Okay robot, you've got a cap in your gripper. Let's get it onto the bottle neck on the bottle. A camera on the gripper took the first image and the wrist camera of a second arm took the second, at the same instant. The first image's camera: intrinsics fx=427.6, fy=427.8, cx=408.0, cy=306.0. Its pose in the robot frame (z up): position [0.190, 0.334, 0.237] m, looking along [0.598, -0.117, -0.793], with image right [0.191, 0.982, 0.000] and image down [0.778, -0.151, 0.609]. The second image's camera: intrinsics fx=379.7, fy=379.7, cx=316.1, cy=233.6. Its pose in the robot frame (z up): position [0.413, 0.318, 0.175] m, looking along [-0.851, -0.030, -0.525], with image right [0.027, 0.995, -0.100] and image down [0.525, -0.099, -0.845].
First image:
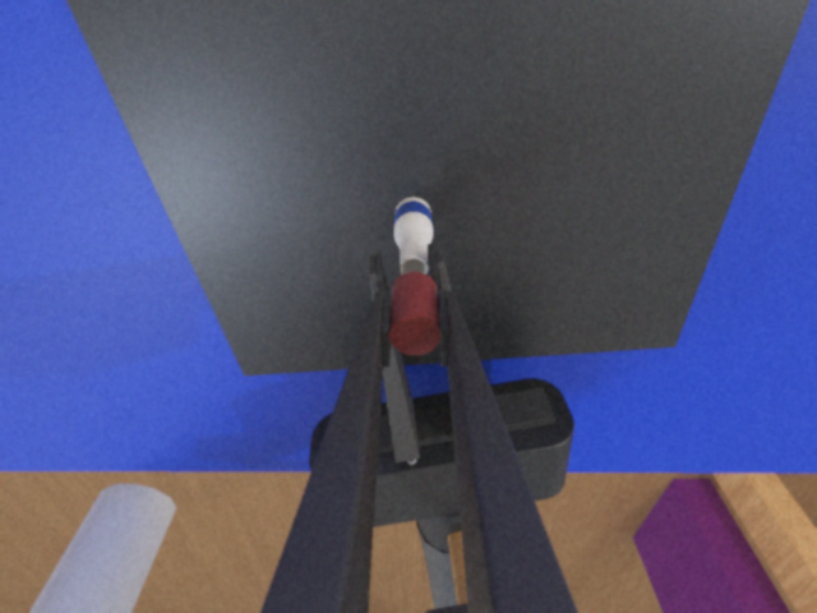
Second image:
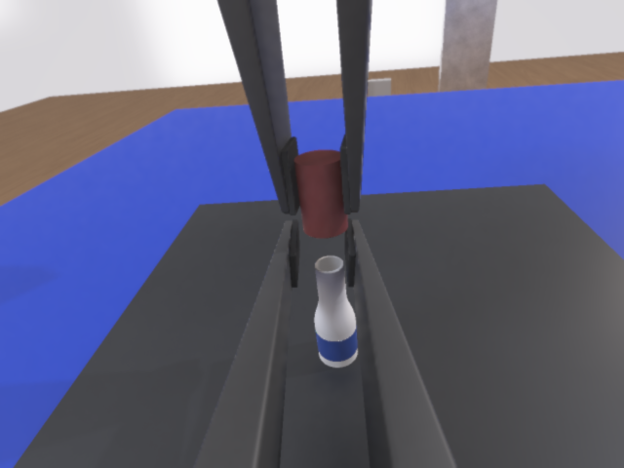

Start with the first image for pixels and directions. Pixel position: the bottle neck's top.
(414, 268)

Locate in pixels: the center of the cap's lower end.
(414, 290)

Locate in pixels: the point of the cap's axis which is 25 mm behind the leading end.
(414, 329)

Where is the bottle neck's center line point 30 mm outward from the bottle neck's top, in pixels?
(414, 312)

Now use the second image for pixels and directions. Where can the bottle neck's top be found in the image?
(329, 263)

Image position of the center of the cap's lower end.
(325, 227)

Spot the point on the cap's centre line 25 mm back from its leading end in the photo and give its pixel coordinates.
(319, 166)

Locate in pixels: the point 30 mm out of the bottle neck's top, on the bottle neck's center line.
(322, 198)

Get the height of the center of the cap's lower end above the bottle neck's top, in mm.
17 mm

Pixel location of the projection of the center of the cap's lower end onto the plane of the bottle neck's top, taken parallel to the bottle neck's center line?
(329, 262)

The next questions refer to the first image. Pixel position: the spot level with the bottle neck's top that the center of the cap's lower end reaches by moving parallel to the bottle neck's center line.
(414, 267)

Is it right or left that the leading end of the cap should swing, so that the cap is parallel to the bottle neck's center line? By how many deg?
0 degrees

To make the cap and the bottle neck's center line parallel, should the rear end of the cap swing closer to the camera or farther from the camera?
farther

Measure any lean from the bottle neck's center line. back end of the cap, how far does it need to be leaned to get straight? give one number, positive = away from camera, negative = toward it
+2°
